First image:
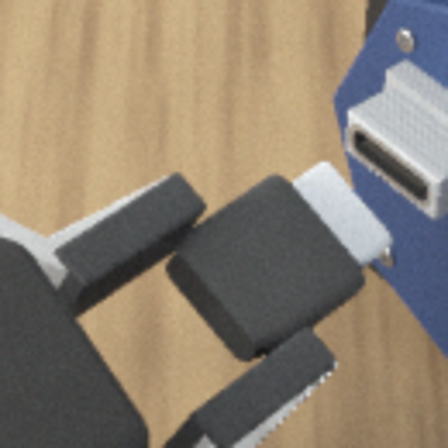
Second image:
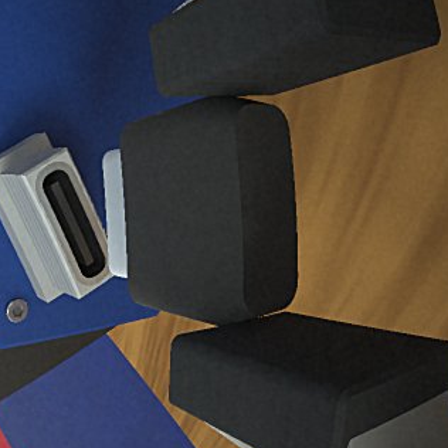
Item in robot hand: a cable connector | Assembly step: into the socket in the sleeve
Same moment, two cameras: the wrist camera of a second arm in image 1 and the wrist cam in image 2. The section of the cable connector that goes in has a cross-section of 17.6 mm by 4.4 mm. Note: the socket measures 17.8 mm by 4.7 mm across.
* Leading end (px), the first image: [355, 204]
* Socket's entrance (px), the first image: [390, 165]
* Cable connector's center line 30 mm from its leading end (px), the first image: [221, 300]
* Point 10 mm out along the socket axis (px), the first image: [343, 192]
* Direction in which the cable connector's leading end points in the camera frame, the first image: [0.61, -0.47, 0.64]
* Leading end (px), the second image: [119, 212]
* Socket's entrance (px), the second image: [75, 224]
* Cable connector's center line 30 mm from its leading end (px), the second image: [254, 209]
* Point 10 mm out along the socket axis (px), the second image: [107, 231]
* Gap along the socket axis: 7 mm
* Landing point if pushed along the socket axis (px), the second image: [95, 209]
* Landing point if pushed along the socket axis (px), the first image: [389, 185]

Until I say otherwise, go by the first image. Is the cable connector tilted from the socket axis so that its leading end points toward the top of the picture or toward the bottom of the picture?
Up

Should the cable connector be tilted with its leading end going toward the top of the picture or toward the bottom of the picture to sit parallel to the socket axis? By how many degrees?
Down, 4°

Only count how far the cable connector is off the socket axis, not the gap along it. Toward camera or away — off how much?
3 mm away from the camera.

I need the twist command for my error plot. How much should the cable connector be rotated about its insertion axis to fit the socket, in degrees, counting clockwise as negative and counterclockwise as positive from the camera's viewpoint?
26°

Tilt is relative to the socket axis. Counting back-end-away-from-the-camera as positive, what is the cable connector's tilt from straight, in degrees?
-4 degrees

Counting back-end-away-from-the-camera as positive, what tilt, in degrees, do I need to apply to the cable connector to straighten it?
4 degrees
